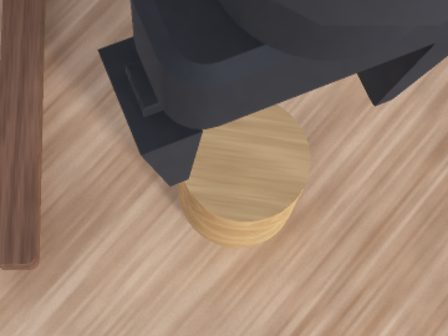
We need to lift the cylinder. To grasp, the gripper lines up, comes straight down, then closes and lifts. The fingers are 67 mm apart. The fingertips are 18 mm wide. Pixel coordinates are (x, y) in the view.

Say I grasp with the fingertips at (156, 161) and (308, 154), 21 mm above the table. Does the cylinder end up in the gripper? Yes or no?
Yes
